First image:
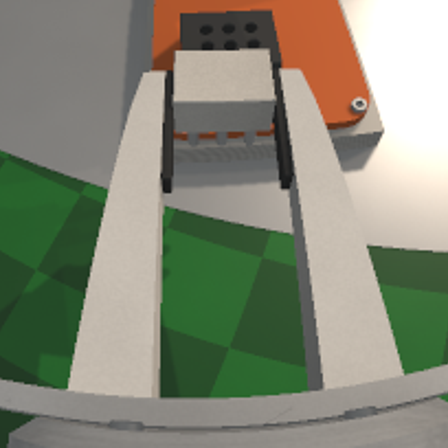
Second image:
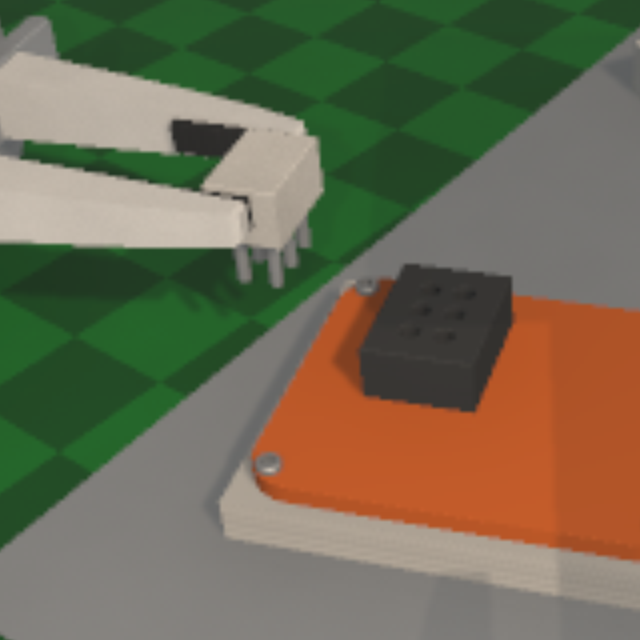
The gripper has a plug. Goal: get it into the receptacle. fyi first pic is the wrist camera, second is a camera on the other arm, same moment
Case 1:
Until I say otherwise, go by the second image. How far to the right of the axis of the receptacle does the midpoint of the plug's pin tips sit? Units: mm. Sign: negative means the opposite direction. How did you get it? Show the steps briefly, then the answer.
Lower end at (275, 261), receptacle at (437, 311)
Gap along the axis ≈ 3.7 mm
Pushed straight in, it lands at (277, 274)
Its miss has a component of 154.6 px left
Scale that way ≈ 4.36 px/mm
Offset = 154.6 / 4.36 = 35.5 mm
Answer: -35.5
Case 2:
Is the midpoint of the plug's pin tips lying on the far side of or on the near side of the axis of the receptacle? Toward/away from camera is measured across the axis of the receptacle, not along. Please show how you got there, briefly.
The second image: lower end at (275, 261), receptacle at (437, 311)
The first image: lower end at (221, 130), receptacle at (229, 36)
Let g be the gap along the axis, d the offset away from the second image's camera, and s the offset to the right in the second image
s ≈ -35.5 mm
In the second image it looks 14.0 mm out along the axis: 0.81 g + 0.59 d + 0.04 s = 14.0
In the first image it looks -1.1 mm across the axis (right is positive): -0.87 d - 0.49 s = -1.1
Solving: g = 3.6 mm, d = 21.3 mm
Answer: Far side
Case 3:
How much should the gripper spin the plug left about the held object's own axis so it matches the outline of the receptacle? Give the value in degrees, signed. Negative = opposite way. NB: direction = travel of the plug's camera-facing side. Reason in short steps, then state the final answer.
Across its lower end, its midline runs from (255, 258) to (295, 264)
Matched to the receptacle, that would run from (255, 258) to (295, 263)
So it's rolled about 2° left
Answer: -2
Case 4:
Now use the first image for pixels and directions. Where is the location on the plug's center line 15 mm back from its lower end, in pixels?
(222, 101)
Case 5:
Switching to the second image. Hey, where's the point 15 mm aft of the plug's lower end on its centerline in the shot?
(267, 206)
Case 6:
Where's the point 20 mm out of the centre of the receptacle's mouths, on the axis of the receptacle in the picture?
(432, 236)
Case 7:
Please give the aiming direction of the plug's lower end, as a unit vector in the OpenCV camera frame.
[0.04, 0.75, 0.66]
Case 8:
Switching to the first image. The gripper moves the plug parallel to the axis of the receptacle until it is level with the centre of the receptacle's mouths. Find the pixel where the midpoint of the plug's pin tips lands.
(220, 136)
